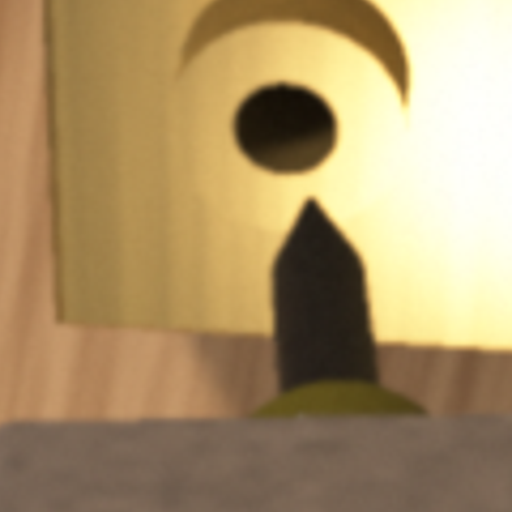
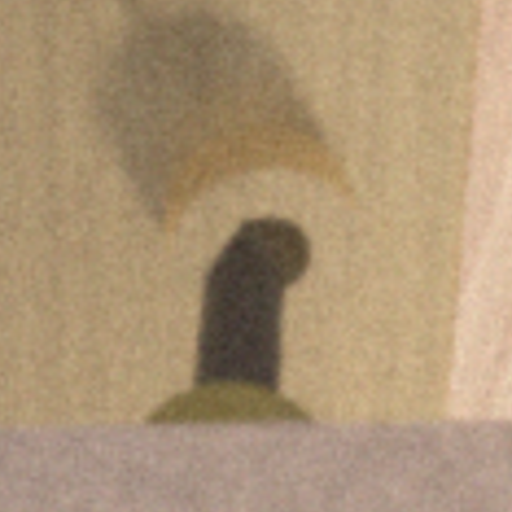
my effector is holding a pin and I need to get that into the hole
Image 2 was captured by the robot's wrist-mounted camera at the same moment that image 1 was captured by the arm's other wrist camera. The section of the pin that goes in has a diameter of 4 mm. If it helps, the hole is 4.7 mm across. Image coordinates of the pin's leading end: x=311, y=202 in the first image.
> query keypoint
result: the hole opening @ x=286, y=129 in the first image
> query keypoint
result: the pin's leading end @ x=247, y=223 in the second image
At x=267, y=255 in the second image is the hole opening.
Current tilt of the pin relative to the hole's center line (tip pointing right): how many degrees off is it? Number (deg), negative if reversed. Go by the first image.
-7
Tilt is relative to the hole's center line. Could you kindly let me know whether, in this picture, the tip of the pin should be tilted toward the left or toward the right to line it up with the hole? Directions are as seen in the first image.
The tip should be tilted toward the right.
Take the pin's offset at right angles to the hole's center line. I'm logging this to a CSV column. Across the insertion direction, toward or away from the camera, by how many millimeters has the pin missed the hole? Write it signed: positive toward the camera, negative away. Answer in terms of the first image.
-2.6
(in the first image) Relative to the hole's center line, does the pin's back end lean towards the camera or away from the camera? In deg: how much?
2° towards
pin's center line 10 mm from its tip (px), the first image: x=323, y=325
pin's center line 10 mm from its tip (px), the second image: x=240, y=331
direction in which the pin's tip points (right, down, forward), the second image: [0.05, -0.56, 0.83]
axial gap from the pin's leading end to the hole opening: 1.4 mm
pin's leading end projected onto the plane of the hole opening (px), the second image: x=245, y=210
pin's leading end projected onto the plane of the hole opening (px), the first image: x=313, y=186
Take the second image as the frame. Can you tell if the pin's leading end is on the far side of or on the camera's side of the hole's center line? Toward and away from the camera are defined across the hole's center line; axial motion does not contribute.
camera's side
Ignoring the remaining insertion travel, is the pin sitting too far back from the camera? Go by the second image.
No.
